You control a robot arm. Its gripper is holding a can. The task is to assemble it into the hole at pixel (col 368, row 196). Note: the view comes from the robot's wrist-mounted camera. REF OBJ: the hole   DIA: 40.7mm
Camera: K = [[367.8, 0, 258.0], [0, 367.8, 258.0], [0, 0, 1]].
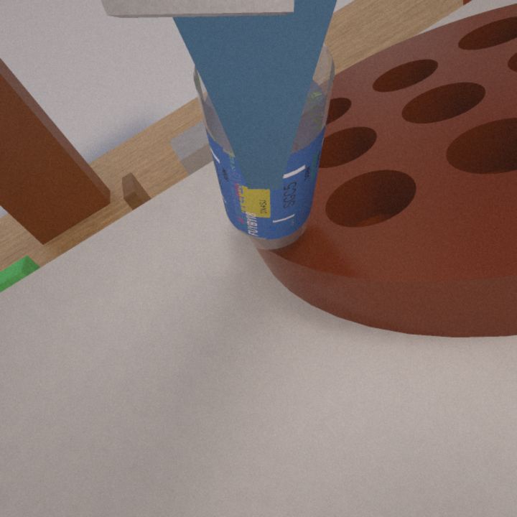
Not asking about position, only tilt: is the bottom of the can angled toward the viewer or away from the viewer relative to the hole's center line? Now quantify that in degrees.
away, 29 degrees

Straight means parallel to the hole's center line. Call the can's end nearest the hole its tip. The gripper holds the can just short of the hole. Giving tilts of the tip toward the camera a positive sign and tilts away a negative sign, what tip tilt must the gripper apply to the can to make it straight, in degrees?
+29°

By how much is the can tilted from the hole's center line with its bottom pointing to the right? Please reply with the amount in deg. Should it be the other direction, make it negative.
-17

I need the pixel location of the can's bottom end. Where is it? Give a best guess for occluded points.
(268,214)

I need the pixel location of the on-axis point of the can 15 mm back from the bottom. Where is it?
(267,196)

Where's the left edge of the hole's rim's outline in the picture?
(326,214)

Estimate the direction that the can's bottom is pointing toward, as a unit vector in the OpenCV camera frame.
[0.04, 0.39, 0.92]

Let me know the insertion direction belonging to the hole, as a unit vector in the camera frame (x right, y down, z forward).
[0.42, 0.68, 0.60]

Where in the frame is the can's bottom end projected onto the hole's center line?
(362,176)

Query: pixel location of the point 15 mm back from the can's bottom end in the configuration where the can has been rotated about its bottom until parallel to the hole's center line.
(255,188)

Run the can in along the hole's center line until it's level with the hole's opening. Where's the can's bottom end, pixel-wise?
(277,231)
